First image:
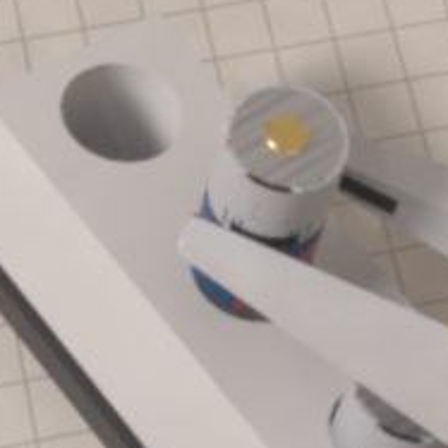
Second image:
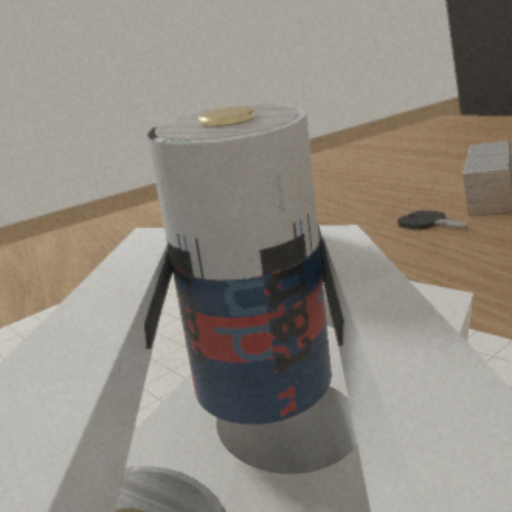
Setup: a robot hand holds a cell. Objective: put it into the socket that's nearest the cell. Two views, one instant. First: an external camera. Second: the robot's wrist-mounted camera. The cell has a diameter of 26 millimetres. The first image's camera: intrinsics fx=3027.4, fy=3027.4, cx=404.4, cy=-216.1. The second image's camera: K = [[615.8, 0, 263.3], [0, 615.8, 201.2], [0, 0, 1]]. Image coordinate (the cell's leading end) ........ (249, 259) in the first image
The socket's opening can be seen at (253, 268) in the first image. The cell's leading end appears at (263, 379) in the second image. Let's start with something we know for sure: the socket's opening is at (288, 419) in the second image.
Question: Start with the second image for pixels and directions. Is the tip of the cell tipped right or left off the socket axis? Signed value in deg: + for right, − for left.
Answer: 6
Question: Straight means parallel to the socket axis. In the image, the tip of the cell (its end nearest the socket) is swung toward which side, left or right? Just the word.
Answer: right
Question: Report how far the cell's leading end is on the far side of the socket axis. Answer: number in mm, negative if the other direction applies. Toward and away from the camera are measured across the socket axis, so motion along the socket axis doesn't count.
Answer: 0.6
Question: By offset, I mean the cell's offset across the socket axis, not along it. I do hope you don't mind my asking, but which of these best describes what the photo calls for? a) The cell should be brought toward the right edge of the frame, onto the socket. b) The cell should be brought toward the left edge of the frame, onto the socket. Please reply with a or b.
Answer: a
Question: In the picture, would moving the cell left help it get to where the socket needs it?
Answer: No
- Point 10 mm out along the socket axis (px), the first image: (262, 241)
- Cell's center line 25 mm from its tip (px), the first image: (267, 199)
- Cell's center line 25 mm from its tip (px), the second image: (246, 259)
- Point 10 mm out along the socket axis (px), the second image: (288, 375)
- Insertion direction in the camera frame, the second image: [0.01, 0.94, 0.33]
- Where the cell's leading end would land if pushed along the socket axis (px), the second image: (263, 417)
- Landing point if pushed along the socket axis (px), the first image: (240, 282)
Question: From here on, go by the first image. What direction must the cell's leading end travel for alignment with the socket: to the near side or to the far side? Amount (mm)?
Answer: 4.6 mm to the far side
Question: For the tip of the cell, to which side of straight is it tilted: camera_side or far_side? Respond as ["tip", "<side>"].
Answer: ["tip", "far_side"]
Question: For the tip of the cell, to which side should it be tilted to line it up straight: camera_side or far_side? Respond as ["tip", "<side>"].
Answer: ["tip", "camera_side"]
